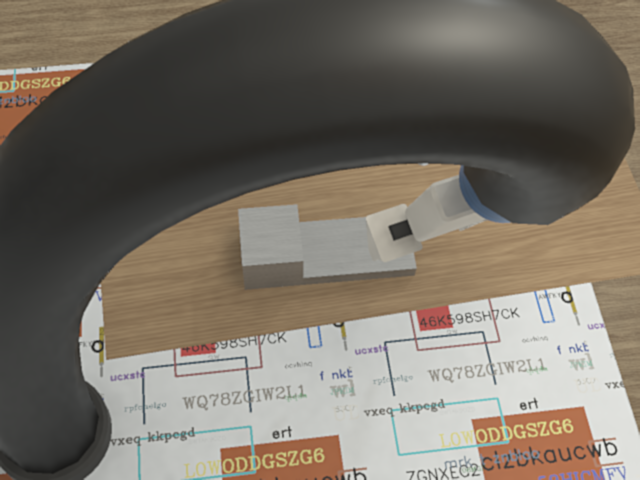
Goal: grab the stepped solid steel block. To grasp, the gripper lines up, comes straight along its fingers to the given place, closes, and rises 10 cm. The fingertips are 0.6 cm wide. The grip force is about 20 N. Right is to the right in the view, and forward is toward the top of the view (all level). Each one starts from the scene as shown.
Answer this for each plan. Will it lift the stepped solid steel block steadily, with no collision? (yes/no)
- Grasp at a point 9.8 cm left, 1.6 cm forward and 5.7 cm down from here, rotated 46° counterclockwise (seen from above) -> no
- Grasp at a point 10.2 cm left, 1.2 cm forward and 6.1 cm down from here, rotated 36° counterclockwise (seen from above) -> no
